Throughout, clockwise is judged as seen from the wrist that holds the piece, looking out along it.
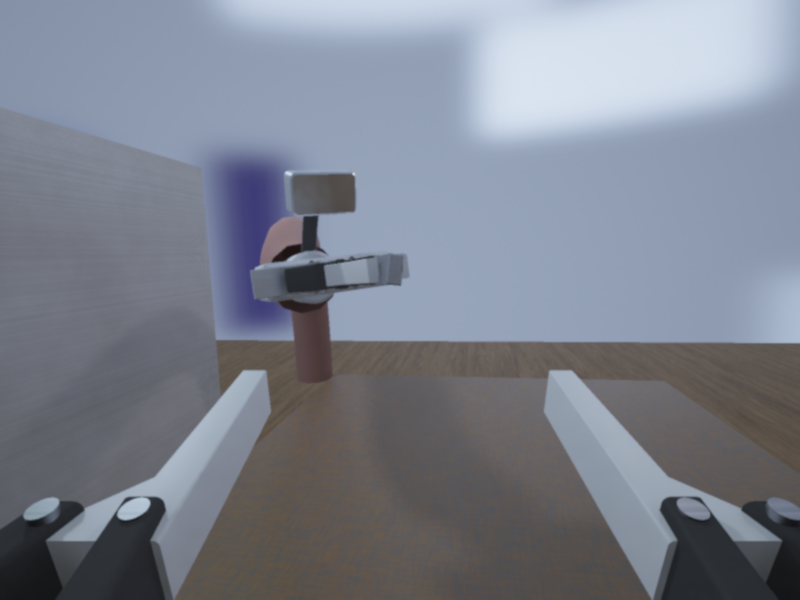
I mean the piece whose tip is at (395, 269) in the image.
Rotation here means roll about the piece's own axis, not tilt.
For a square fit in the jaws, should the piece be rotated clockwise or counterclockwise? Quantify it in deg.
Clockwise, 12 degrees
